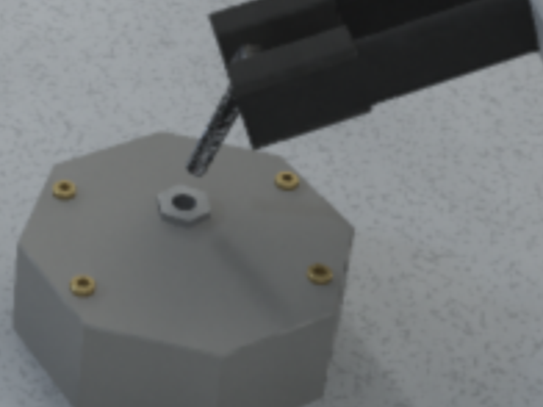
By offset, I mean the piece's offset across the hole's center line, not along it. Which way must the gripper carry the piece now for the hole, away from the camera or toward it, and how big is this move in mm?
Toward the camera, 4.1 mm.
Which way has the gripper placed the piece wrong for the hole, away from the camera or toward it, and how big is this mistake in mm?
Away from the camera, 4.1 mm.
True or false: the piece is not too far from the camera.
False
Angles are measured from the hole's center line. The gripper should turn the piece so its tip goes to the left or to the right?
So the tip goes to the right.
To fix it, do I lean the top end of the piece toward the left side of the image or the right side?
Left side
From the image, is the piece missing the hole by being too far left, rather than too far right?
No
